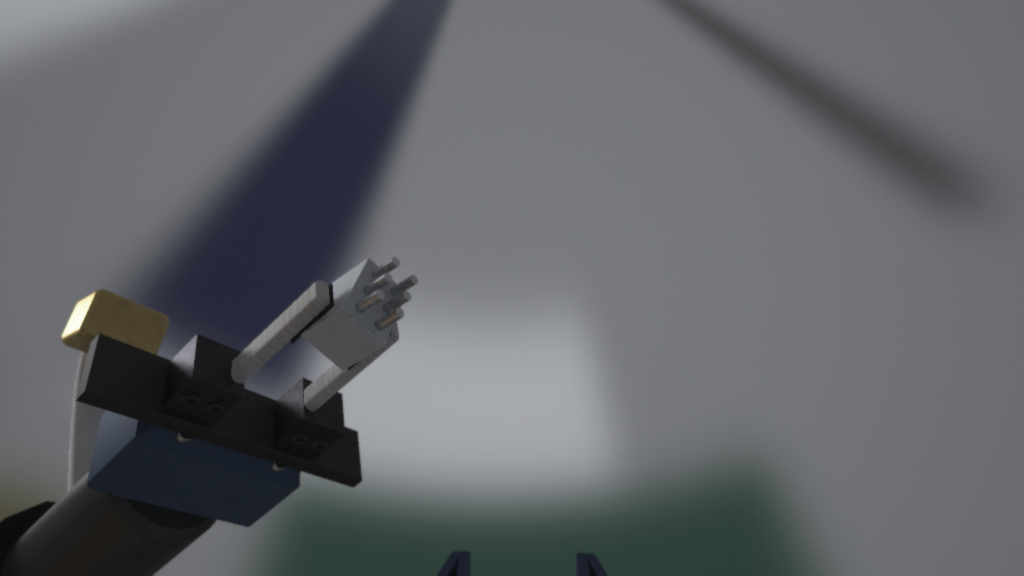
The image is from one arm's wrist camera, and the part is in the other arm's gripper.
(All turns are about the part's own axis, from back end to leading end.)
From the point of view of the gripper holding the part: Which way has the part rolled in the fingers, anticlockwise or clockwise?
anticlockwise
